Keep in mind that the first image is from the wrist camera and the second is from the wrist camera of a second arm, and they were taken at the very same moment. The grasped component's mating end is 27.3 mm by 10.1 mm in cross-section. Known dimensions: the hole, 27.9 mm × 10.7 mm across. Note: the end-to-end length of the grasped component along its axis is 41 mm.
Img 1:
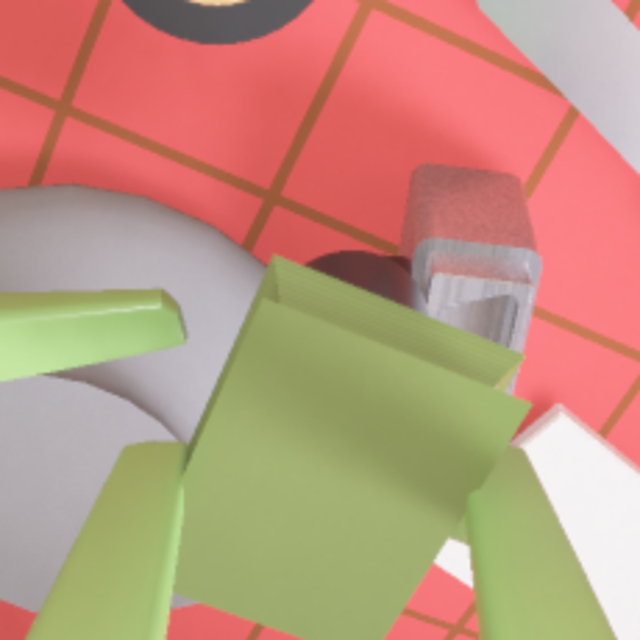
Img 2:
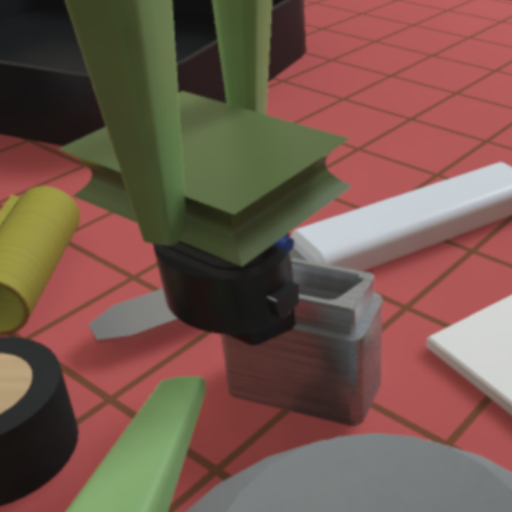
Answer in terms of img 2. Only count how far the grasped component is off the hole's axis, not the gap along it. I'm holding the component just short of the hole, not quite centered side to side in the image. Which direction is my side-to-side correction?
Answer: Rightward.
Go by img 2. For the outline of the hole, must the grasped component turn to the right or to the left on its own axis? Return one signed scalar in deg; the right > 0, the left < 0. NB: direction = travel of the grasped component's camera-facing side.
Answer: 16
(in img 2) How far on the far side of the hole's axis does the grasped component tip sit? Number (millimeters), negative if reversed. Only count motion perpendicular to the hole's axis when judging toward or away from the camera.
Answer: -13.3
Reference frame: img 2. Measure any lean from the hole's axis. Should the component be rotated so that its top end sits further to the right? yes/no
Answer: yes
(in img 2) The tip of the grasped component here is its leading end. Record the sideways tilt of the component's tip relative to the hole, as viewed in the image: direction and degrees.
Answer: Right, 2°
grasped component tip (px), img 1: (342, 320)
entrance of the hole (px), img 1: (463, 374)
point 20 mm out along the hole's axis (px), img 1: (471, 458)
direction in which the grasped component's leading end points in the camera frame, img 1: [0.09, -0.45, 0.89]
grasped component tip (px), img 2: (233, 318)
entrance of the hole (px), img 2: (298, 277)
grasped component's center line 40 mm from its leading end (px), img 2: (205, 149)
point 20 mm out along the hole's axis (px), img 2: (294, 202)
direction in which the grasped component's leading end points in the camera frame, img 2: [0.03, 0.82, 0.57]
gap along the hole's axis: 0.5 mm
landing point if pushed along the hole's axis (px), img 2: (234, 319)
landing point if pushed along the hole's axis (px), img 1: (342, 319)
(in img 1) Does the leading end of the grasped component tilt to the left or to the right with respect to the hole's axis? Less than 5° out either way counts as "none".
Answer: none
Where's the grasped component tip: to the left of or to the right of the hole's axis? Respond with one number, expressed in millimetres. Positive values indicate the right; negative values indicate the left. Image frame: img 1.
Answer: -17.3
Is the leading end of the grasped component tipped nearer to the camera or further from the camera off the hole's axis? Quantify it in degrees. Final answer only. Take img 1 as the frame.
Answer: further, 2°
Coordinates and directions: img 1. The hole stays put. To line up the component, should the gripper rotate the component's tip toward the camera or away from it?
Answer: Rotate the tip 2° toward the camera.
